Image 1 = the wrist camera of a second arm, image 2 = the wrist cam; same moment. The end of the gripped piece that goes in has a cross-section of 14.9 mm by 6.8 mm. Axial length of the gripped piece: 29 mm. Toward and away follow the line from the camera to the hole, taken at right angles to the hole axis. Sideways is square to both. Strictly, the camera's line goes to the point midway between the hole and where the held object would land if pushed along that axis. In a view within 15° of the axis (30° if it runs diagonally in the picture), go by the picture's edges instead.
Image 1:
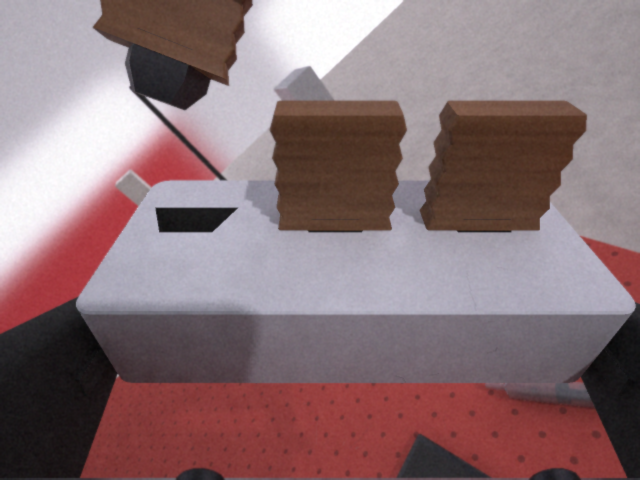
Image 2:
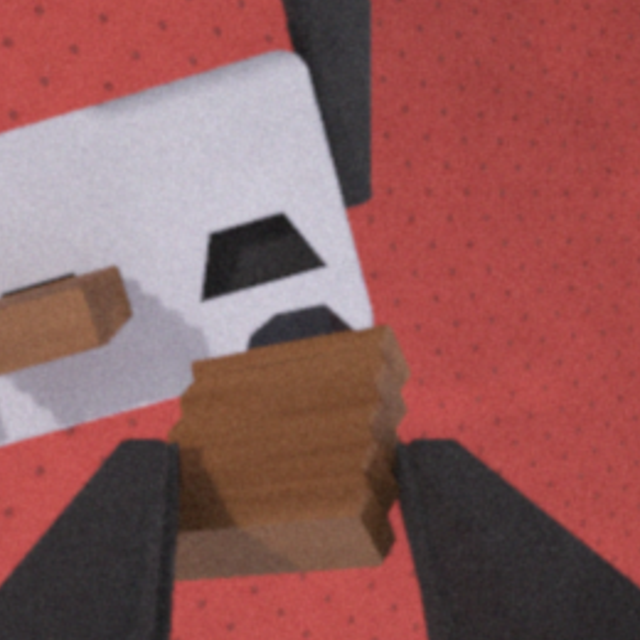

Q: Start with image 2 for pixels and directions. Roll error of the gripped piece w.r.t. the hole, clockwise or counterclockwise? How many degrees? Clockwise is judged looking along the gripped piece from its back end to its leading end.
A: 5° counterclockwise

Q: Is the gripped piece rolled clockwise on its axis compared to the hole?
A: no

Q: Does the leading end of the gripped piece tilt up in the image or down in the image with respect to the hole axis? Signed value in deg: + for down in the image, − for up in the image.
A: -33

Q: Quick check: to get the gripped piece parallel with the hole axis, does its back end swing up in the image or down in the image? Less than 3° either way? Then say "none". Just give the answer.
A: up

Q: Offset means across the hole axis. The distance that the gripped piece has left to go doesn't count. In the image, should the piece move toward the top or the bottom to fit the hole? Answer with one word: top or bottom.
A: top

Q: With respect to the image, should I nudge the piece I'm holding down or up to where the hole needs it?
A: up
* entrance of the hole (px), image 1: [191, 219]
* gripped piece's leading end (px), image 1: [155, 99]
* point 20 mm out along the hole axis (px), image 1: [165, 121]
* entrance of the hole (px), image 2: [254, 253]
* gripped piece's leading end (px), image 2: [307, 323]
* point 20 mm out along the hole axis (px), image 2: [255, 267]
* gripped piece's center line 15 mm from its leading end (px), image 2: [285, 425]
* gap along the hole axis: 21.2 mm
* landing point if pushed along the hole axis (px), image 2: [297, 298]
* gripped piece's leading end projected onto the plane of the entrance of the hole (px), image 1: [183, 199]
